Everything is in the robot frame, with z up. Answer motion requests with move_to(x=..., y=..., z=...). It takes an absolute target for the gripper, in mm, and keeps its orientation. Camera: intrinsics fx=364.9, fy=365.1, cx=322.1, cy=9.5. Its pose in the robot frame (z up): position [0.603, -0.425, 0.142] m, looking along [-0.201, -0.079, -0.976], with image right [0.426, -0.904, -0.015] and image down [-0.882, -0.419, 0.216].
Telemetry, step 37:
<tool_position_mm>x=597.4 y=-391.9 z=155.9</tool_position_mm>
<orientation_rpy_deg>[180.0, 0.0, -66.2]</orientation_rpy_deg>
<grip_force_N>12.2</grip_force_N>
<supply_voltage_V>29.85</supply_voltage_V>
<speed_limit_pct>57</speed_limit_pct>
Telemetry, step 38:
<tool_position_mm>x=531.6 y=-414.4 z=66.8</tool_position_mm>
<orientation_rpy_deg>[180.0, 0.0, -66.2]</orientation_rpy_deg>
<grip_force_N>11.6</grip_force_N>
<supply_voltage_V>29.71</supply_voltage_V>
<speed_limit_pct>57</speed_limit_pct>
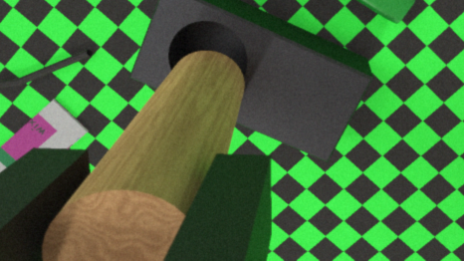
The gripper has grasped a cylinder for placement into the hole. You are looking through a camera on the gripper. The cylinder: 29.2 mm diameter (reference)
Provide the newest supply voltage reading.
29.71 V
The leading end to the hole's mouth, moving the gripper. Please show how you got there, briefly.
Now at x=531.6 y=-414.4 z=66.8
Move by x=8.9 y=4.3 z=-2.8
x: 531.6 + 8.9 = 540.5
y: -414.4 + 4.3 = -410.1
z: 66.8 - 2.8 = 64.0
Final answer: move_to(x=540.5, y=-410.1, z=64.0)
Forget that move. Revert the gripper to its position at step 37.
move_to(x=597.4, y=-391.9, z=155.9)
